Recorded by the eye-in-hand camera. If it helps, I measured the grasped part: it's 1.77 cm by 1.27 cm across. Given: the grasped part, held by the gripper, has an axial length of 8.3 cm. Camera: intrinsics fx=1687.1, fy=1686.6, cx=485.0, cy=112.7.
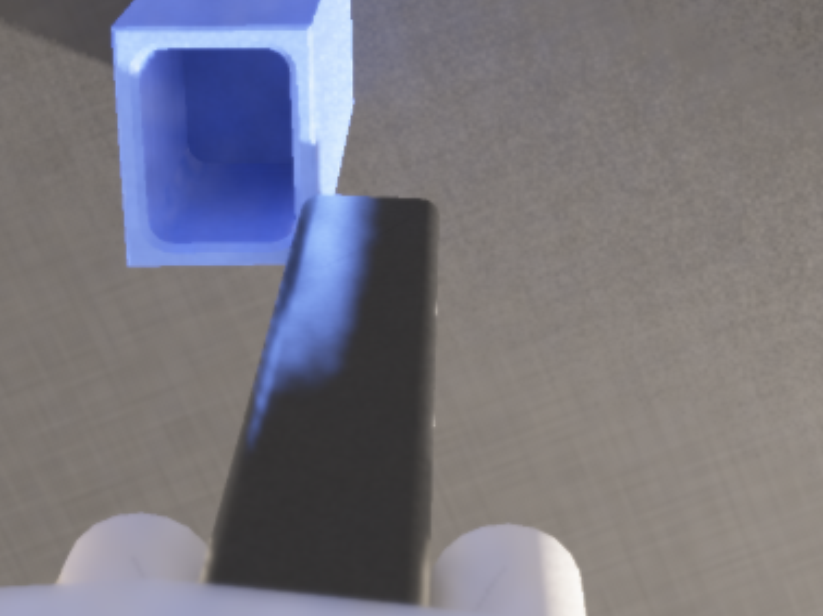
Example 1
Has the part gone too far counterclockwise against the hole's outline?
No
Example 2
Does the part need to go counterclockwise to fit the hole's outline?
Yes
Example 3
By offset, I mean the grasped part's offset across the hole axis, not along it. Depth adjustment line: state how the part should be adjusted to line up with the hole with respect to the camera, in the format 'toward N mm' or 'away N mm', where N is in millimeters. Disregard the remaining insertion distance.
toward 8.3 mm
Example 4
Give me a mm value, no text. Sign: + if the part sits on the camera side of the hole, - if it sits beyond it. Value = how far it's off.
-8.3
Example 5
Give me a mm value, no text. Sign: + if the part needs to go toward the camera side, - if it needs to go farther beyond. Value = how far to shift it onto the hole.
8.3
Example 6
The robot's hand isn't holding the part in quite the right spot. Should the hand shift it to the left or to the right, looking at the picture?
It should shift it to the left.
